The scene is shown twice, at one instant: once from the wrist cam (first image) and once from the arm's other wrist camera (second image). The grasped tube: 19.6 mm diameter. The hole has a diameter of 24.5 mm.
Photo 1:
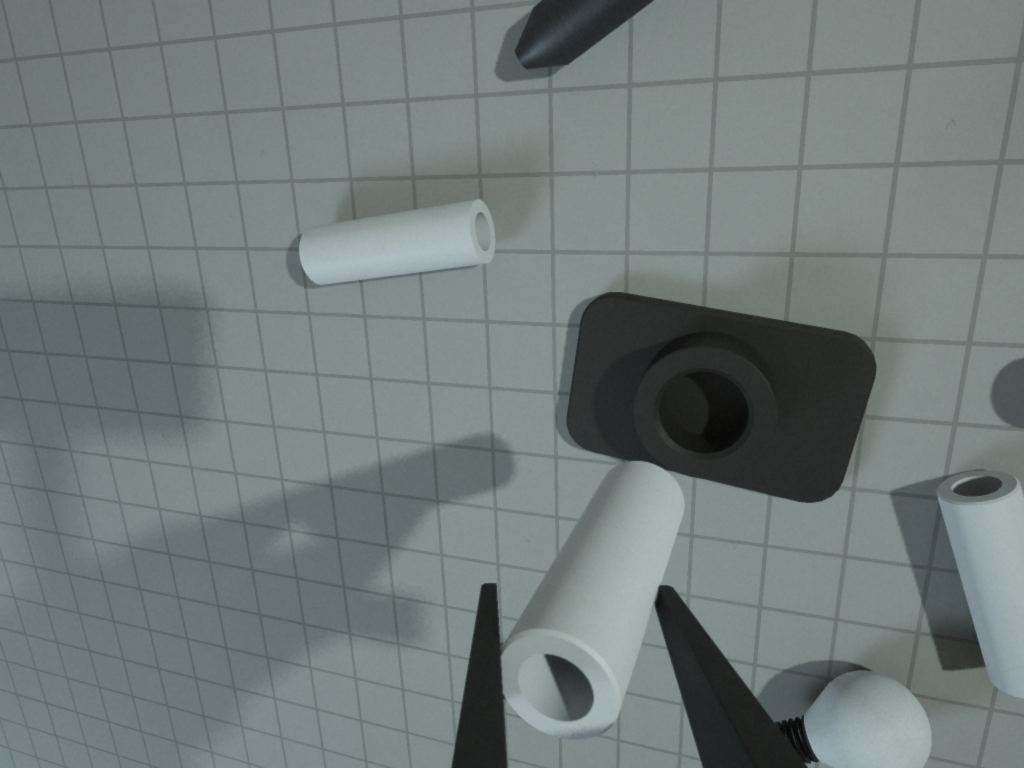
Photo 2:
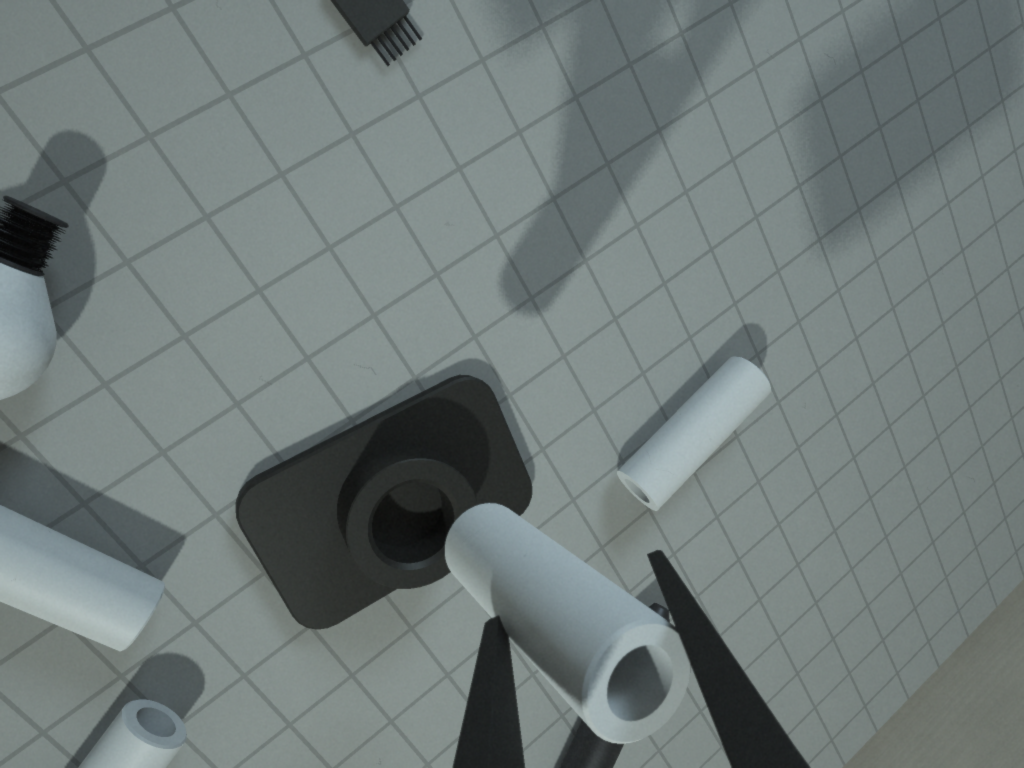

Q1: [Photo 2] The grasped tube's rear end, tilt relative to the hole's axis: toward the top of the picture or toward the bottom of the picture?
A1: Up

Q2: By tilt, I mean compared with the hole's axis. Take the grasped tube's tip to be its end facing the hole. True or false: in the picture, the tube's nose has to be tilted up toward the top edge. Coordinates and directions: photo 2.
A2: True

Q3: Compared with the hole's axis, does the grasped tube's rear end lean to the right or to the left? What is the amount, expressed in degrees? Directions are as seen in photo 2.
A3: 2 degrees right

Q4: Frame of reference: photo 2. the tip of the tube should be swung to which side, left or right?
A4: right

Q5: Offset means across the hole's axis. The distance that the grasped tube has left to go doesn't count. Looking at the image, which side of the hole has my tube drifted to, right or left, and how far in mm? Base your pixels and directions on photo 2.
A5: Right, 5.5 mm

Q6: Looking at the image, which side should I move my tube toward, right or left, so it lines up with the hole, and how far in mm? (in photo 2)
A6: Left, 5.5 mm

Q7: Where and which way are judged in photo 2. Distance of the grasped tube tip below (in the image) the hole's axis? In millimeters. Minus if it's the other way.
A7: -10.1

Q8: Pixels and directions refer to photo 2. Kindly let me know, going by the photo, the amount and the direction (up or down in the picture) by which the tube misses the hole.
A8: Up, 10.1 mm

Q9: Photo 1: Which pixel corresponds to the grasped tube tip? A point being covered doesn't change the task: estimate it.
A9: [640, 500]

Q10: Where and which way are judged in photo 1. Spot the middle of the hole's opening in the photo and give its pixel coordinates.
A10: [702, 414]

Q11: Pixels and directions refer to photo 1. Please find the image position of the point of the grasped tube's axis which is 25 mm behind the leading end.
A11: [614, 557]

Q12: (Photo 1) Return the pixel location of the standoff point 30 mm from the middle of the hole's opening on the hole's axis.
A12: [692, 457]

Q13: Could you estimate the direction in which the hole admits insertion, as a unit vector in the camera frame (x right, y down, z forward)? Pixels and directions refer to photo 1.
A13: [0.32, -0.30, 0.90]

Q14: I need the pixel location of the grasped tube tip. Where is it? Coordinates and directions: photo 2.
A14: [485, 544]

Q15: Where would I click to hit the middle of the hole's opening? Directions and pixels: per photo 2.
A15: [415, 524]

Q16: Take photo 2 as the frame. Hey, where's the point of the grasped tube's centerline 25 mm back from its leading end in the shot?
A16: [532, 586]

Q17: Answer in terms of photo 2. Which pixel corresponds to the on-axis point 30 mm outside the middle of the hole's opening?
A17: [445, 565]

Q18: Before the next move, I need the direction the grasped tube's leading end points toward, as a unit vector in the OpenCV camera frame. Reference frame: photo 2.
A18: [-0.42, -0.12, 0.90]

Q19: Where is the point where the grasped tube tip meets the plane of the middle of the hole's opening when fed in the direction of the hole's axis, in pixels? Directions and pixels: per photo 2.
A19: [433, 488]

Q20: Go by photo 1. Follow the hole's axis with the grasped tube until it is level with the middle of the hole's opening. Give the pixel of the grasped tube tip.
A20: [665, 430]
